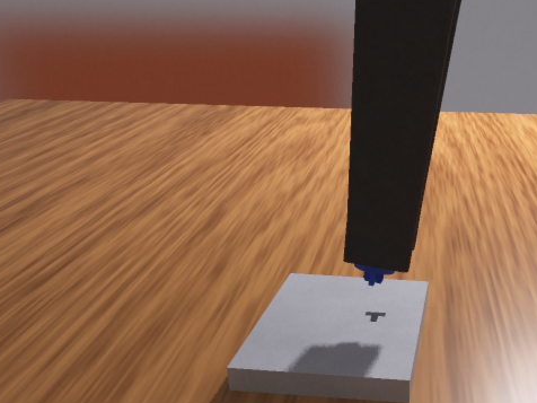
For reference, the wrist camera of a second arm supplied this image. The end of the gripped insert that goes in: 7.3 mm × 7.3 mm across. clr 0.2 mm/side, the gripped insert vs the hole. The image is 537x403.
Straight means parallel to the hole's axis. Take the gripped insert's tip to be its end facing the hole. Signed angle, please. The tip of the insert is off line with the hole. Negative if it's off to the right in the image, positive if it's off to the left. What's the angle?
9°
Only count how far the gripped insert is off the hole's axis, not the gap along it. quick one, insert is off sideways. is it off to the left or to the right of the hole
to the left
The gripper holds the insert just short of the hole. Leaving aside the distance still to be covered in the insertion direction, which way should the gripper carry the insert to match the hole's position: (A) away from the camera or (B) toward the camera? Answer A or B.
A
